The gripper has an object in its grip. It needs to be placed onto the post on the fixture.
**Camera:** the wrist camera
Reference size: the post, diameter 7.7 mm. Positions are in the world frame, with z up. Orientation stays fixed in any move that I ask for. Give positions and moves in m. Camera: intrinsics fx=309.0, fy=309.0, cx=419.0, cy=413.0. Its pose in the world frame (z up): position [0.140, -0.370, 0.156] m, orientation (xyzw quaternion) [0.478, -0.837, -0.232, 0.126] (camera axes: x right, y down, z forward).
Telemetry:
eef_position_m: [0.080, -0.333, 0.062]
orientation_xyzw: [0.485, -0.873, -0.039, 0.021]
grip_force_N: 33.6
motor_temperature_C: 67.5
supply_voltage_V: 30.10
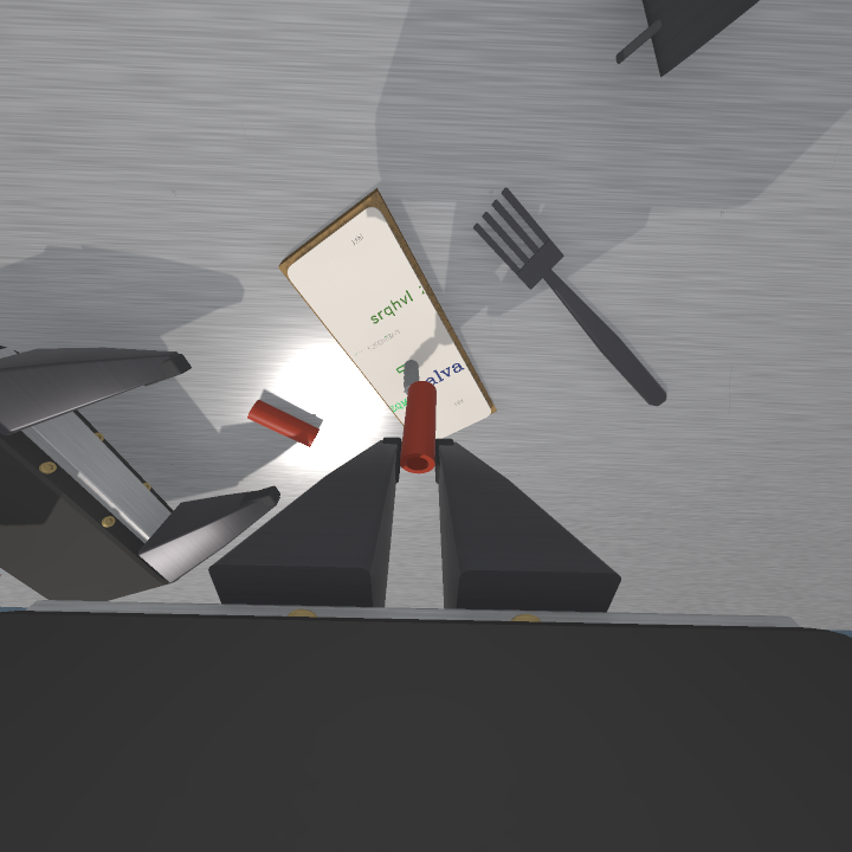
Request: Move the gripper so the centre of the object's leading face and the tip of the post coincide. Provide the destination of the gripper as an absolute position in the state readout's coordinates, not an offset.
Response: [0.080, -0.328, 0.057]

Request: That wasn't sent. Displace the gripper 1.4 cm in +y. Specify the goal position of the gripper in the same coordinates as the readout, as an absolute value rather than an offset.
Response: [0.080, -0.319, 0.062]
